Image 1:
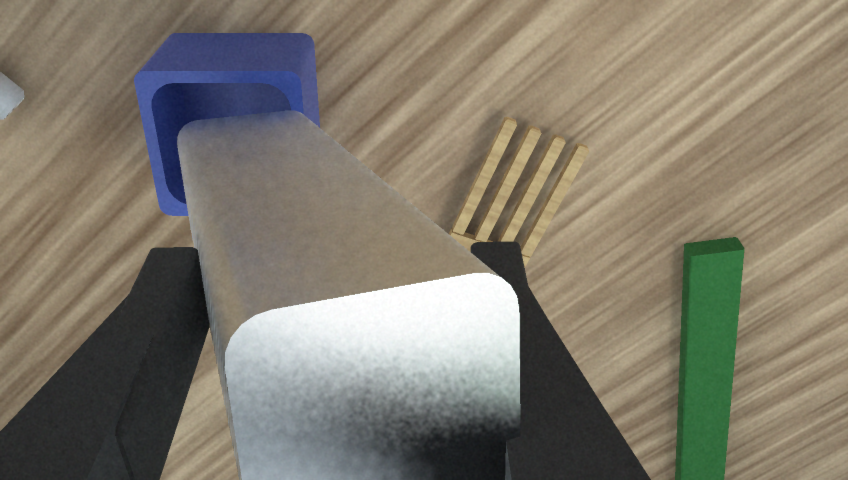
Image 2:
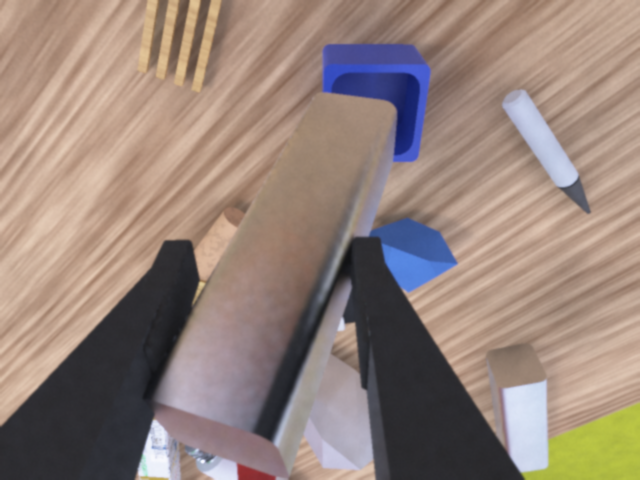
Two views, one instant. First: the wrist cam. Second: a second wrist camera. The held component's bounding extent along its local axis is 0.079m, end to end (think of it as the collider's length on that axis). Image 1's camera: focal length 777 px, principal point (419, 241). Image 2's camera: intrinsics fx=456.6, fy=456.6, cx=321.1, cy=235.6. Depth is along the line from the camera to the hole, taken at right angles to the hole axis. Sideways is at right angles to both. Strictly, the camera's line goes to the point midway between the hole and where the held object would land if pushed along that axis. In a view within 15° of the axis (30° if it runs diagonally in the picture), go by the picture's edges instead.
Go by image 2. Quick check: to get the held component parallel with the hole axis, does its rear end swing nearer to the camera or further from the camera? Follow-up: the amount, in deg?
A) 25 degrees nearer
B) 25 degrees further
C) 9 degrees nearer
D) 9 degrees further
C
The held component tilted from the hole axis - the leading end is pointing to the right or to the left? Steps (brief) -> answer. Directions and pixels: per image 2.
Leading end at (353, 133)
50 mm back along its center line: (284, 288)
If it were straight, that would be at (373, 254)
The difference has a component of 99.2 px to the left
At about 5.49 px/mm, that's 99.2 / 5.49 = 18.1 mm
Its rear end leans asin(18.1 / 50) = 21° that way, so its leading end points to the right
Answer: right
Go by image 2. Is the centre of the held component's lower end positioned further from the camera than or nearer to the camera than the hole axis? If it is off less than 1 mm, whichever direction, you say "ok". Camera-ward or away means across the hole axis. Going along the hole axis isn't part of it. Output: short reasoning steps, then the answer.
Image 2: leading end at (353, 133), hole at (373, 116)
Image 1: leading end at (252, 180), hole at (226, 147)
Let g be the gap along the axis, d the offset away from image 2's camera, and s the offset to the right in image 2
s ≈ -6.3 mm
In image 2 it looks 2.5 mm out along the axis: 0.39 g + 0.92 d + 0.06 s = 2.5
In image 1 it looks 3.2 mm out along the axis: 0.48 g - 0.63 d + 0.61 s = 3.2
Solving: g = 12.1 mm, d = -2.0 mm
Answer: nearer
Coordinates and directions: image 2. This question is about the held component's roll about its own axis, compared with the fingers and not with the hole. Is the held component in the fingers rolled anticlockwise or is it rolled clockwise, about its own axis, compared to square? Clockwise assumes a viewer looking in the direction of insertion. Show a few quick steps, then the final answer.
Across its leading end, its midline runs from (313, 127) to (394, 139)
Square in the fingers, that would run from (313, 125) to (394, 141)
So it's rolled about 2° anticlockwise
Answer: anticlockwise
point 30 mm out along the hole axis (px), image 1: (185, 236)
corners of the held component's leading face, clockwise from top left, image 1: (173, 122), (310, 108), (322, 232), (194, 252)
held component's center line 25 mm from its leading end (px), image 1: (275, 222)
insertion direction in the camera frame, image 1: [-0.01, -0.53, 0.85]
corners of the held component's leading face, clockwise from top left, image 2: (310, 90), (398, 102), (392, 172), (315, 159)
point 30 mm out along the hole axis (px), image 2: (387, 166)
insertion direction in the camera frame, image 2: [-0.01, -0.59, 0.81]
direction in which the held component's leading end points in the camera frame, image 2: [0.30, -0.73, 0.61]
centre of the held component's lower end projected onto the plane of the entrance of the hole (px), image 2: (350, 115)
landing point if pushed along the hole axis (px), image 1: (263, 148)
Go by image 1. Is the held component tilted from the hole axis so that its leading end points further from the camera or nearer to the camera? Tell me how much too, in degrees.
20 degrees further
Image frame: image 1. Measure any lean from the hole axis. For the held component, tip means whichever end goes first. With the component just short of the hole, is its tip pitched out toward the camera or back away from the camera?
Back away from the camera
